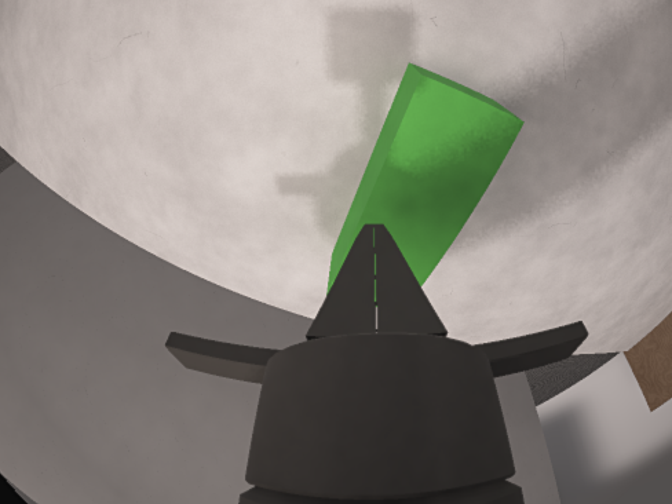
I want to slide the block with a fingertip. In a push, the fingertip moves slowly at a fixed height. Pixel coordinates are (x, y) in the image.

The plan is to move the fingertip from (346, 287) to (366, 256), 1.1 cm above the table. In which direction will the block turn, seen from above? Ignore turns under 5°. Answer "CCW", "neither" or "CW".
neither
